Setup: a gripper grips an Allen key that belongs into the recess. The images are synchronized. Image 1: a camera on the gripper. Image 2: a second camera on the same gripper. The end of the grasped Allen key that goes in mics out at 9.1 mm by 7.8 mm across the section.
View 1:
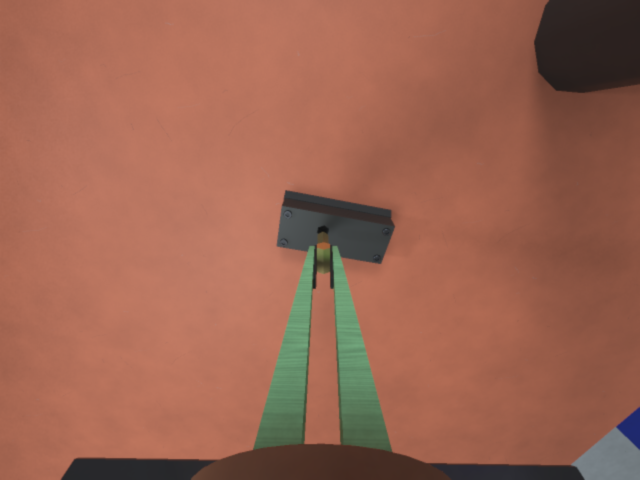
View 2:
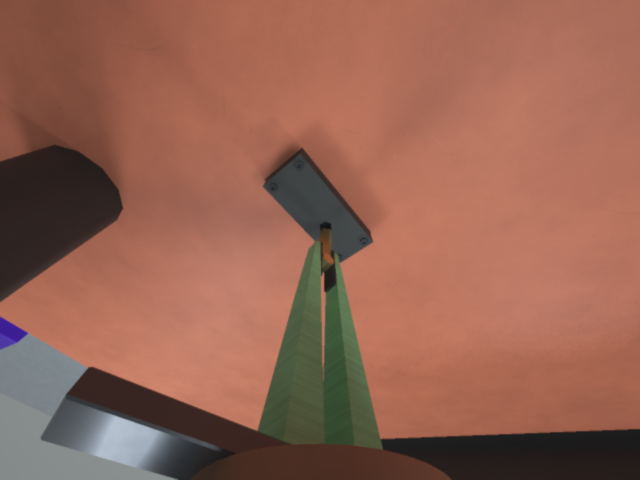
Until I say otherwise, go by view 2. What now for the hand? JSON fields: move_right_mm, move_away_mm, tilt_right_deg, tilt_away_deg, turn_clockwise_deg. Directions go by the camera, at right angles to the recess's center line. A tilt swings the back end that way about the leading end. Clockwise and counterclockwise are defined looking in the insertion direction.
{"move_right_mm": -0.1, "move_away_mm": -0.1, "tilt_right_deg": 2, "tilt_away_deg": -1, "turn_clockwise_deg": 11}
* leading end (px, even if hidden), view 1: (322, 236)
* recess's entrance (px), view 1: (323, 231)
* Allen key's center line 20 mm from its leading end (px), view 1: (323, 250)
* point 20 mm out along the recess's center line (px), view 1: (323, 244)
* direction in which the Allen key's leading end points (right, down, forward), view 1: [0.00, -0.47, 0.88]
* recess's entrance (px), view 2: (325, 227)
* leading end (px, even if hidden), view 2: (325, 232)
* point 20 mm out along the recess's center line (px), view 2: (325, 240)
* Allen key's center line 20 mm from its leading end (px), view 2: (324, 247)
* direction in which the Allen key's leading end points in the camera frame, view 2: [0.05, -0.52, 0.85]
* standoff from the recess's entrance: 9.1 mm
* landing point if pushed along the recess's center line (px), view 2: (325, 227)
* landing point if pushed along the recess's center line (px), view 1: (322, 231)
